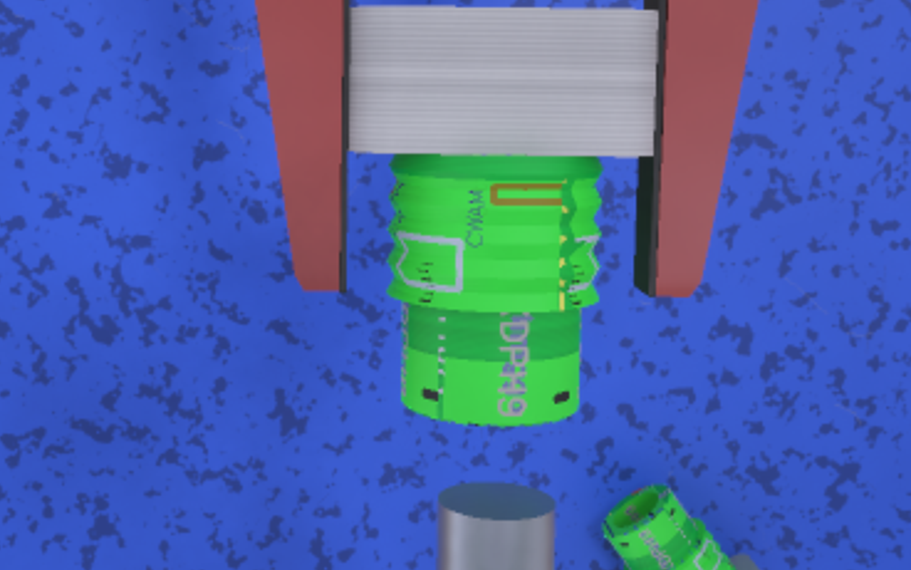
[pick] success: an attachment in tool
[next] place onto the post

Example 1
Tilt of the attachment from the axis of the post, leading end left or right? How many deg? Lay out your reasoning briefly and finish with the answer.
Leading end at (488, 403)
30 mm back along its center line: (496, 122)
If it were straight, that would be at (496, 122)
The difference has a component of 0.0 px right
At about 9.63 px/mm, that's 0.0 / 9.63 = 0.0 mm
Its tail end leans asin(0.0 / 30) = 0° that way
=> 0°
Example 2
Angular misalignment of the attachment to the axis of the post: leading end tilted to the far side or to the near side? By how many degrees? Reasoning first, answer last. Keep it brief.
If it were straight, the attachment would be seen about 76° from end-on
It's seen about 76° from end-on
Its tail end leans 76 - 76 = 0°
=> 0°
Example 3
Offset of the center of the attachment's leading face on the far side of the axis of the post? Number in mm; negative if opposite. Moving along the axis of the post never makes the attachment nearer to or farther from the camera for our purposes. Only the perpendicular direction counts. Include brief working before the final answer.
Leading end at (488, 403), post at (496, 500)
Gap along the axis ≈ 7.0 mm
Pushed straight on, it lands at (487, 468)
Its miss has a component of 31.6 px to the far side
Scale that way ≈ 3.02 px/mm
Offset = 31.6 / 3.02 = 10.5 mm
=> +10.5
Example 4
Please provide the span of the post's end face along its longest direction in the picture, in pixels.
118
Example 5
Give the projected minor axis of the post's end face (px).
38
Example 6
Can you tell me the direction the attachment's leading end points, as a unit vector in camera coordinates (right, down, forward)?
[-0.01, 1.00, 0.09]
